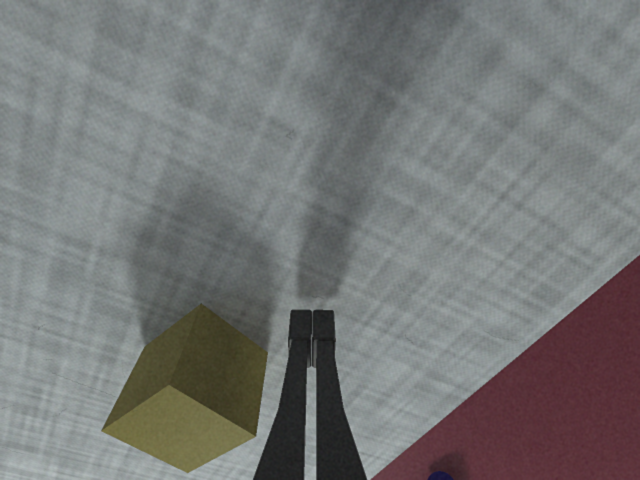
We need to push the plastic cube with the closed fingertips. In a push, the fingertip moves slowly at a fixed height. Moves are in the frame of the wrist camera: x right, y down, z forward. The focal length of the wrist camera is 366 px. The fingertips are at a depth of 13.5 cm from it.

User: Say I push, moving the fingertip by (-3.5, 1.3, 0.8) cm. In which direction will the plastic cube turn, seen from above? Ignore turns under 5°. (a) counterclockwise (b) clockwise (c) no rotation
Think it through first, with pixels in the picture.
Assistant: The push goes from (312, 323) to (224, 353).
In the picture, it goes mostly left.
The center of mass is at (194, 387). Projected to the push's height, it's at (201, 366).
The push's line passes through the center of mass.
Pushing left, through the center of mass, slides it with almost no turn.
Answer: c

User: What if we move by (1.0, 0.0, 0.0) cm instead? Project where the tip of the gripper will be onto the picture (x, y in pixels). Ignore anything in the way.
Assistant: (338, 323)
